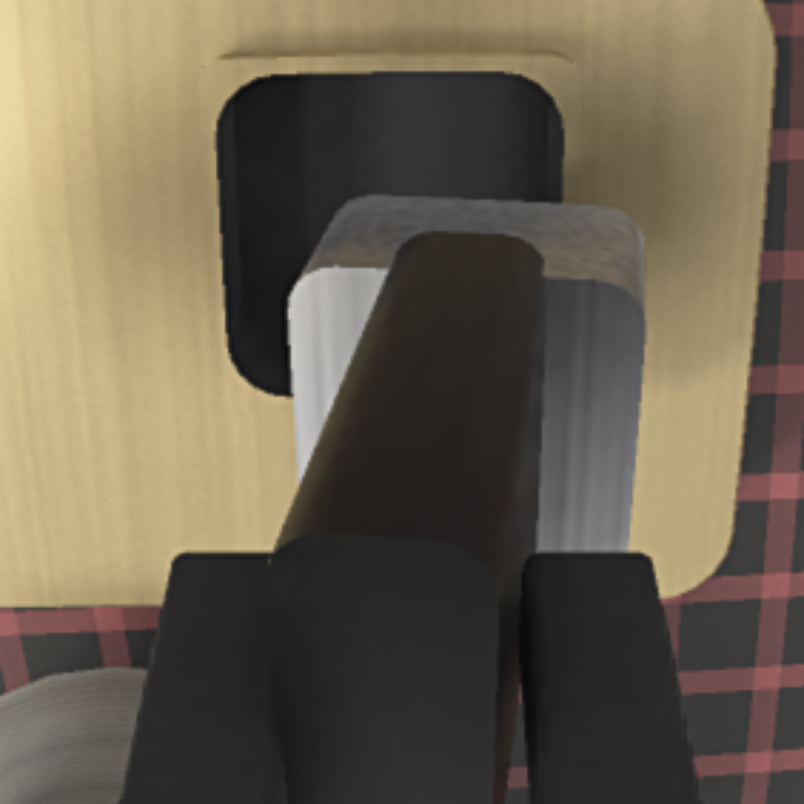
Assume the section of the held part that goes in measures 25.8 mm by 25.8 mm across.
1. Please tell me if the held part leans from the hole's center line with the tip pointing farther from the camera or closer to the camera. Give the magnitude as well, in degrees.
Closer, 4.1 degrees
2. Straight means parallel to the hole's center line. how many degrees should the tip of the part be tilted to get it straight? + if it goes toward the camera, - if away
-4.1°
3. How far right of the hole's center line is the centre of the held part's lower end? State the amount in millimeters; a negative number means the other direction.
7.4
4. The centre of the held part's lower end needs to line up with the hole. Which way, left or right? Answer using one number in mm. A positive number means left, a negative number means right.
7.4
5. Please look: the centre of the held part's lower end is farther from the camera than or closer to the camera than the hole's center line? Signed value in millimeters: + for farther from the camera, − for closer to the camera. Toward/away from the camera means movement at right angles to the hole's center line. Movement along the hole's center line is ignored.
7.9
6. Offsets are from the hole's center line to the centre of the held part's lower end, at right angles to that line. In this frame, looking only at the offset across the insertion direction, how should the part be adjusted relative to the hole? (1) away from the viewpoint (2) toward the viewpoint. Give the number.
2
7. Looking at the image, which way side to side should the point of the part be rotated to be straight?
Left
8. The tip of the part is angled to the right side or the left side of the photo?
It is angled to the right side.
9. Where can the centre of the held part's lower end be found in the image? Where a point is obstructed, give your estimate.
[486, 337]
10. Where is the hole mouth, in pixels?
[390, 239]
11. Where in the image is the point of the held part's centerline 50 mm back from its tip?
[396, 723]
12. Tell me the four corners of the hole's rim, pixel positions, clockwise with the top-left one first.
[212, 76], [566, 72], [555, 395], [230, 398]
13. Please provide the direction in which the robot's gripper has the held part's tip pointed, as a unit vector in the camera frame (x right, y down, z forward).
[0.14, -0.56, 0.82]
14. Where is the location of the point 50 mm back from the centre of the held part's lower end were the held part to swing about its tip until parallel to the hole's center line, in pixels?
[539, 666]
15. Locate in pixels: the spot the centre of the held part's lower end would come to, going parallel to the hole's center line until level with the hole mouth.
[482, 318]
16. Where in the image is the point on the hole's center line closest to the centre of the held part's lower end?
[390, 256]
